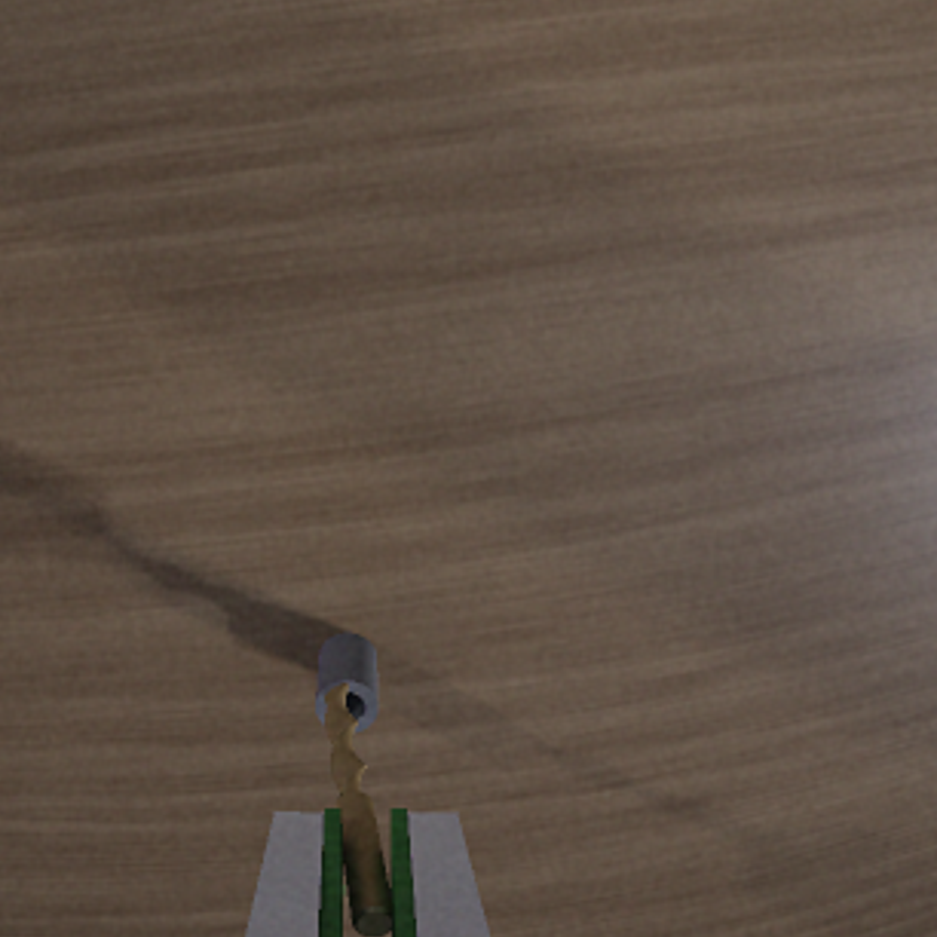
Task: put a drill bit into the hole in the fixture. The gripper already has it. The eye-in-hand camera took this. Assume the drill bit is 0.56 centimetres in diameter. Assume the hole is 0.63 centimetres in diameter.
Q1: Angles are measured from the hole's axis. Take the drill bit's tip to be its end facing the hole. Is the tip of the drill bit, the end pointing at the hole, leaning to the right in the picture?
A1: No
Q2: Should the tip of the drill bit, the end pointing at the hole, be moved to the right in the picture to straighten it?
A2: Yes
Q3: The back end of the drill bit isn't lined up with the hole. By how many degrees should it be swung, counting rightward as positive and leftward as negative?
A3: -5°
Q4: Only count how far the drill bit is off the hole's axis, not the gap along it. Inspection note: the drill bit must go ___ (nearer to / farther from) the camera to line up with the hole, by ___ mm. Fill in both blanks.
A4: Farther from, 4 mm
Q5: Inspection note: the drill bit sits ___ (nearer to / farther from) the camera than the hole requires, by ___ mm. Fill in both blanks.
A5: Nearer to, 4 mm
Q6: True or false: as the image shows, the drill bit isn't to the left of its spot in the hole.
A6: False
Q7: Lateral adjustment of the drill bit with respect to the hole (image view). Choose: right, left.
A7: Right
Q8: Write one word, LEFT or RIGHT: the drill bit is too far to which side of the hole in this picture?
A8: LEFT
